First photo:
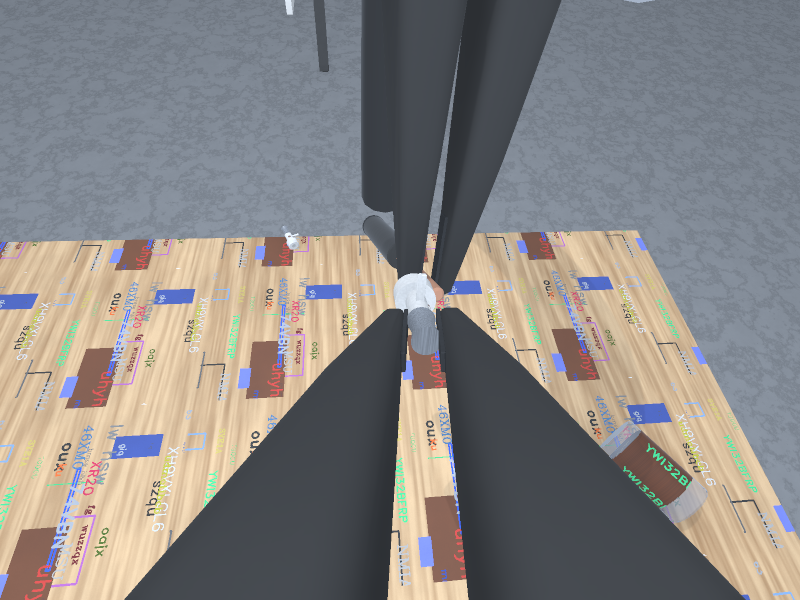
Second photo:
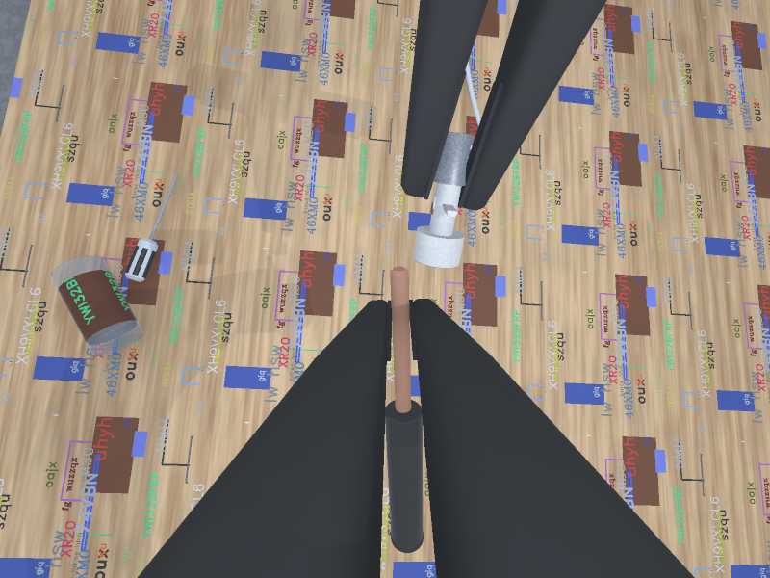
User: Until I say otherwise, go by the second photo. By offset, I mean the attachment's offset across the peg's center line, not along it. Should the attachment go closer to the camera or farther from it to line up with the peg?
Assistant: Farther

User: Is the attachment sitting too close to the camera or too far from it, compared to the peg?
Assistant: Too close

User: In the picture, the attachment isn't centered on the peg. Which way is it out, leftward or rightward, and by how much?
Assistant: Rightward, 10.9 mm

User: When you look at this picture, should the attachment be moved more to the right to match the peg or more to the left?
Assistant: left

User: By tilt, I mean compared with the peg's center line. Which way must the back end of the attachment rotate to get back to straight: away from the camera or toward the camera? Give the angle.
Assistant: Toward the camera, 4°

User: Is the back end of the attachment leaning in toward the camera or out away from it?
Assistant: away

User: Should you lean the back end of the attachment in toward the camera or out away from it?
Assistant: toward

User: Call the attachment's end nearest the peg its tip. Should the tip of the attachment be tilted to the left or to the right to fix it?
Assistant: The tip should be tilted to the right.
